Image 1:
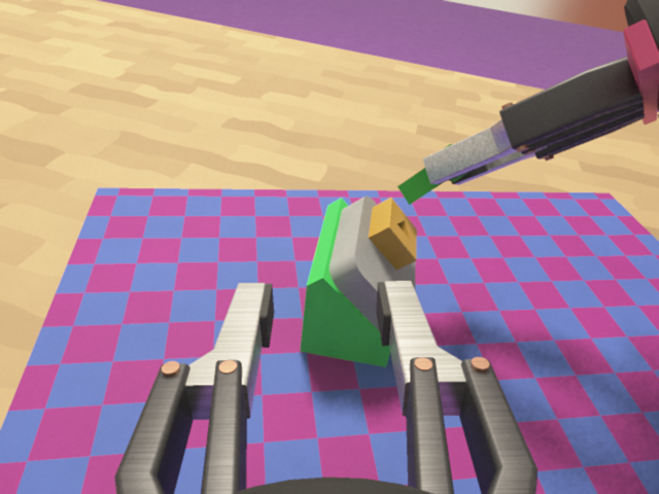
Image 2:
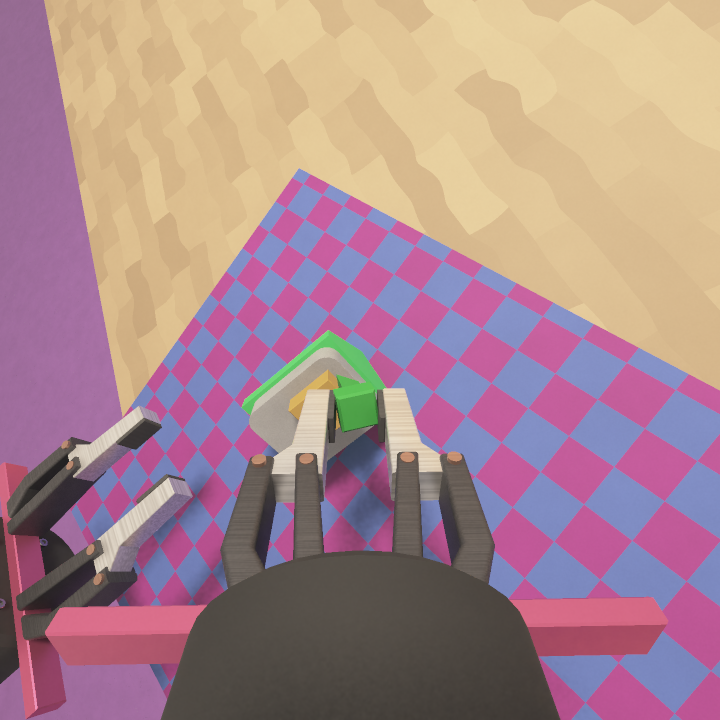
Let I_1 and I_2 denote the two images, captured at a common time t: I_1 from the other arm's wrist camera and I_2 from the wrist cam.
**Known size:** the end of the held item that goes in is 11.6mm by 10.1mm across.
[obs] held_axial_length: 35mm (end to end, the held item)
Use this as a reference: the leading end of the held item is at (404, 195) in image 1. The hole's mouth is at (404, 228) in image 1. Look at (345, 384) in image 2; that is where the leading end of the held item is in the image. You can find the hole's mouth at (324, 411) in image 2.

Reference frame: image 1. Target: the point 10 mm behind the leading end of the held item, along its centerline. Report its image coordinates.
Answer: (420, 184)
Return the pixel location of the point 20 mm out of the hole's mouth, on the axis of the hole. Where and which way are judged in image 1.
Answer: (439, 210)
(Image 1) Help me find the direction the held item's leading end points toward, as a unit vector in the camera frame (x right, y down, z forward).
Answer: [-0.78, 0.52, 0.36]
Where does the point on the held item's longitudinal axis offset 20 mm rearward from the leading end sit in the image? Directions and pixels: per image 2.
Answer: (352, 398)
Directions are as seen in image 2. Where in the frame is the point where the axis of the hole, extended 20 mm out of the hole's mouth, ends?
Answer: (324, 433)
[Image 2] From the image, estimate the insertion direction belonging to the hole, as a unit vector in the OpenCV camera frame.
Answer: [-0.08, -0.38, 0.92]
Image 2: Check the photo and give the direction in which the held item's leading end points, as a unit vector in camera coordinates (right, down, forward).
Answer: [-0.19, -0.26, 0.95]
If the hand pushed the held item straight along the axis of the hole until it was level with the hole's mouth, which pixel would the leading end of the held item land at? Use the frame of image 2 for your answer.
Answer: (344, 380)
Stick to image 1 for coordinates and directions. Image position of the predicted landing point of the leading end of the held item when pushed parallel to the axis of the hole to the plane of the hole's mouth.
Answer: (398, 199)
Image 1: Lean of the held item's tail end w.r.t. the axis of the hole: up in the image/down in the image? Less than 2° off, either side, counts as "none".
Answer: Up
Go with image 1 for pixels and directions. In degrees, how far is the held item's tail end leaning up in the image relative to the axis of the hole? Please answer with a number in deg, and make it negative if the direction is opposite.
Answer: 6
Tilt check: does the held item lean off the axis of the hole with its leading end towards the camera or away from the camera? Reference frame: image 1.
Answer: Towards
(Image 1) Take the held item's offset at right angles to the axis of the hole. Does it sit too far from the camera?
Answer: Yes.
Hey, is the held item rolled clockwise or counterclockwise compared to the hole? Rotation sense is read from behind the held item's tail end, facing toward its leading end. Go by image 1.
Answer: Clockwise
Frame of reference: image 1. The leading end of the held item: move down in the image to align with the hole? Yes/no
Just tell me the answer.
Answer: Yes
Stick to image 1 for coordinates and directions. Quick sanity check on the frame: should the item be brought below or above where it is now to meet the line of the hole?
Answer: Below
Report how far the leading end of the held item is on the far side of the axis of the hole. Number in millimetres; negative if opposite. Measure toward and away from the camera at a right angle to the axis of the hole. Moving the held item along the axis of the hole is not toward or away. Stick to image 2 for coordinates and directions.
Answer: -16.6
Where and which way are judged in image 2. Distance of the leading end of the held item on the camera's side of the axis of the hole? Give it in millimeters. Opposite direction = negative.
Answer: 16.6
